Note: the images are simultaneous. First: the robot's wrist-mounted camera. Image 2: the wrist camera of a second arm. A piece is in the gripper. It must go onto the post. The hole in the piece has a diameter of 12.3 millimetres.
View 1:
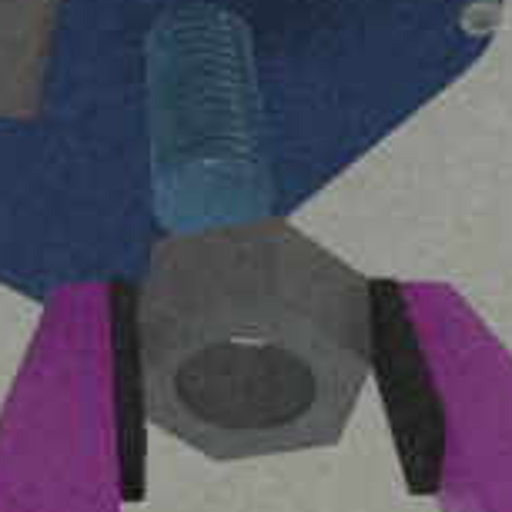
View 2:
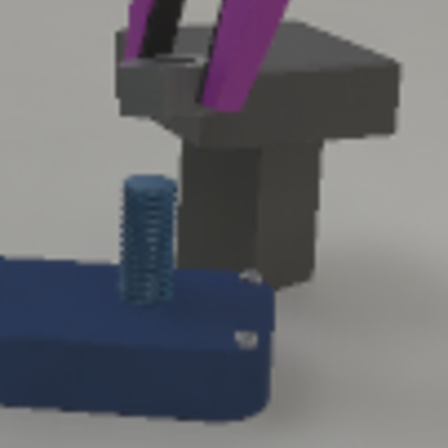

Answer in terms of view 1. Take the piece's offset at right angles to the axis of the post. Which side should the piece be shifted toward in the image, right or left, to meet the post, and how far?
Left, 2.4 mm
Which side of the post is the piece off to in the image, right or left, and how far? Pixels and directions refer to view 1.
Right, 2.4 mm
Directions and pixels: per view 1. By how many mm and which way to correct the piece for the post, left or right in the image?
2.4 mm left
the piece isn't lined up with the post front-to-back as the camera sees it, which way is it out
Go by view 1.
forward, toward the camera
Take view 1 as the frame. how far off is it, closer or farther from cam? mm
closer, 2.4 mm
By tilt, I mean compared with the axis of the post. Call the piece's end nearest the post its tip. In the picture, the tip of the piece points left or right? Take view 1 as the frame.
right
